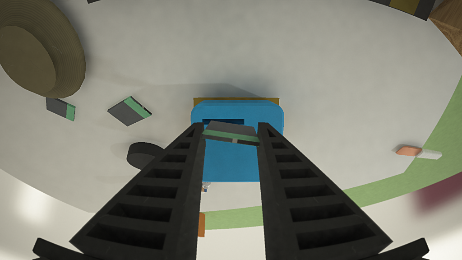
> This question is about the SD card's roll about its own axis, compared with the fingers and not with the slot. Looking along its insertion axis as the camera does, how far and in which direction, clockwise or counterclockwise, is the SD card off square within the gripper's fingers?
It's 8° clockwise off square in the fingers.

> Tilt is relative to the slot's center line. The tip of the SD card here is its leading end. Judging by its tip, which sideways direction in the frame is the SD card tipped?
Right

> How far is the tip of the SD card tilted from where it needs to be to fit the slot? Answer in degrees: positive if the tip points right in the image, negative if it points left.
+2°

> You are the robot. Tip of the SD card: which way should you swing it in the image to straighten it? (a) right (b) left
b

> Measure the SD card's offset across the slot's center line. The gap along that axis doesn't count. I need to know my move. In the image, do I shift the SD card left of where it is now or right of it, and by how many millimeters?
Left of it, 5 mm

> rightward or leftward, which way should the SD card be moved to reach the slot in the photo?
leftward

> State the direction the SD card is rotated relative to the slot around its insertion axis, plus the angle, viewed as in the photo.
clockwise, 8°

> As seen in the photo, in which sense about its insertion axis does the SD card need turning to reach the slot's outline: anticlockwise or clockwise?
anticlockwise
